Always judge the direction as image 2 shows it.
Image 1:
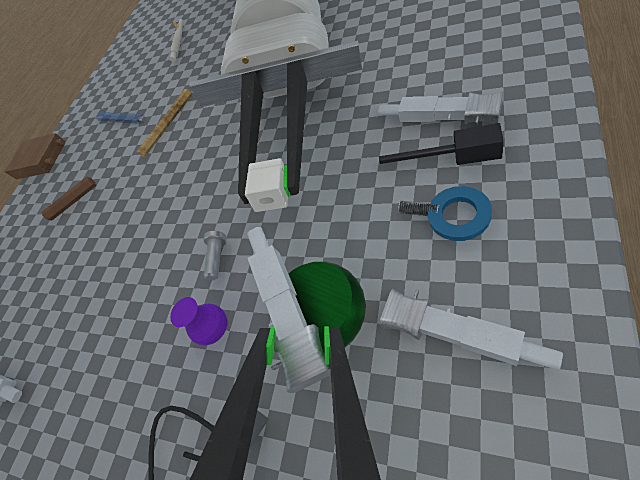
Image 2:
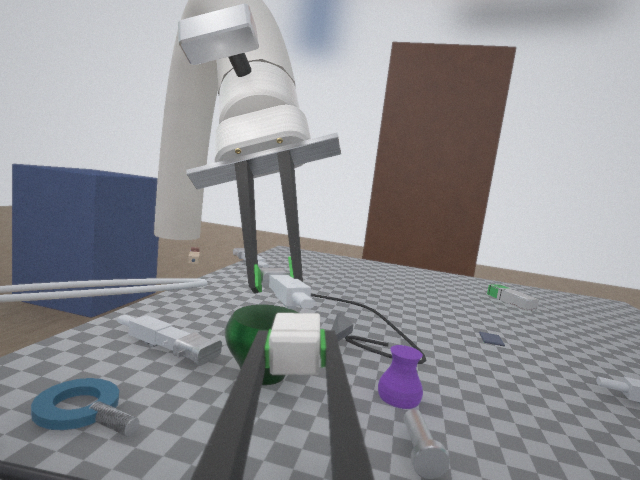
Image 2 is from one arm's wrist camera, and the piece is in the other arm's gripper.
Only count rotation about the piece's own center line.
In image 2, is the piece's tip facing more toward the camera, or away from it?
toward
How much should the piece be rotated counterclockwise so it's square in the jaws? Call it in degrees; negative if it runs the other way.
18
